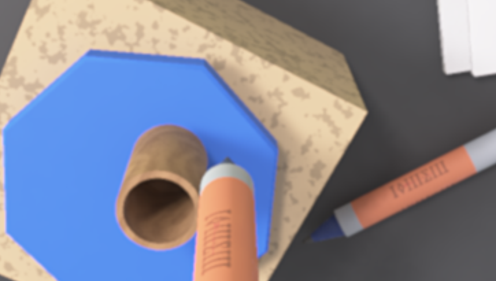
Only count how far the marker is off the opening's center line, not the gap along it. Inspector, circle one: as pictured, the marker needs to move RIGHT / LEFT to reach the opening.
Left
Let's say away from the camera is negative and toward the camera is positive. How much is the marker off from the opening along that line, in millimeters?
+21.2 mm
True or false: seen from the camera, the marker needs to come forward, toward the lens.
False
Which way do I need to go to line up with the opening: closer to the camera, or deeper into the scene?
Deeper into the scene.
